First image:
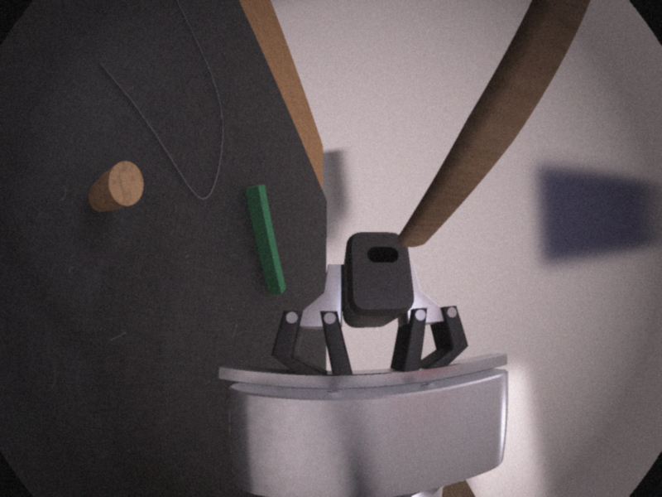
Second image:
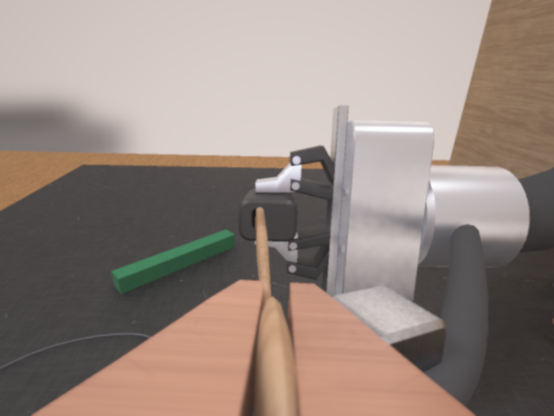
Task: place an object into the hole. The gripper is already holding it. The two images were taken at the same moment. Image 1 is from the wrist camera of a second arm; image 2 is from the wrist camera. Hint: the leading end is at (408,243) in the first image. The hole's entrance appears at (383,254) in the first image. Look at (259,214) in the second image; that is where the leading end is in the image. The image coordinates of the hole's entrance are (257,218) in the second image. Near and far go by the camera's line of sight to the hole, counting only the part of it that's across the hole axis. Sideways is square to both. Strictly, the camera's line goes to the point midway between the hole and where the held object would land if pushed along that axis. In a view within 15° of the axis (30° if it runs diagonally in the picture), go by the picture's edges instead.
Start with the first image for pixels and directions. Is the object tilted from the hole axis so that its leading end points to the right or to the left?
left

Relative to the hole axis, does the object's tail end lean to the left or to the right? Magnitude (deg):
right, 2.8°

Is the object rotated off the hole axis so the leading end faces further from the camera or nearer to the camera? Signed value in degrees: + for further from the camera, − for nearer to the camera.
4.7

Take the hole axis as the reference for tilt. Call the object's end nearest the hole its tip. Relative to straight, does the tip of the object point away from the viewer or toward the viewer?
away

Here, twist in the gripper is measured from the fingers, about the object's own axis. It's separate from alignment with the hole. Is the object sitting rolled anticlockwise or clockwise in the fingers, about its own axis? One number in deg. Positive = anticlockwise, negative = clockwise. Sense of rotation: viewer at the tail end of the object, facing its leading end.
0.0
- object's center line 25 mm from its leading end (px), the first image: (438,205)
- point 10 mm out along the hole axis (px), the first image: (388,242)
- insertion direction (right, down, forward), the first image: [0.00, 0.43, 0.90]
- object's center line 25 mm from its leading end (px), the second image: (260,228)
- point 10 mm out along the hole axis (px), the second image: (255,223)
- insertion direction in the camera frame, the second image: [0.02, -0.22, 0.98]
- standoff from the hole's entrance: 13.7 mm
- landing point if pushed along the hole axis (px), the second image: (261,209)
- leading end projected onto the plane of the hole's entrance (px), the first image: (398,260)
